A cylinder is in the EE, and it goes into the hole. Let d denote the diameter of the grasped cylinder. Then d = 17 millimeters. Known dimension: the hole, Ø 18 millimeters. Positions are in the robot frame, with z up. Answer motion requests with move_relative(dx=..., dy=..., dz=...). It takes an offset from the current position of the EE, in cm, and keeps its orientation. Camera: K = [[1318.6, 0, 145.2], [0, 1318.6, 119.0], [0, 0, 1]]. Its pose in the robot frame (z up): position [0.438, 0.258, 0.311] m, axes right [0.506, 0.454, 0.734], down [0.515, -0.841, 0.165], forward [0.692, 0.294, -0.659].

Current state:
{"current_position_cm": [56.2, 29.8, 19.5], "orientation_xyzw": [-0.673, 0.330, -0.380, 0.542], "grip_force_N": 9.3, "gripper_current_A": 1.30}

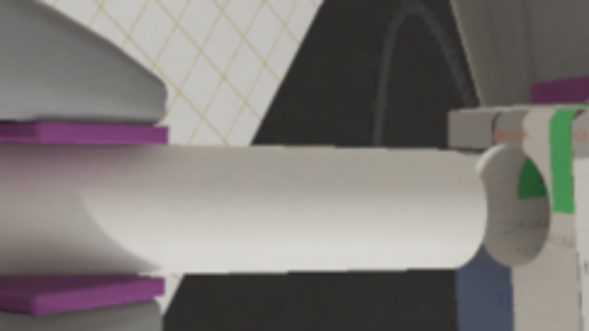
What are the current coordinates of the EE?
[56.2, 29.8, 19.5]
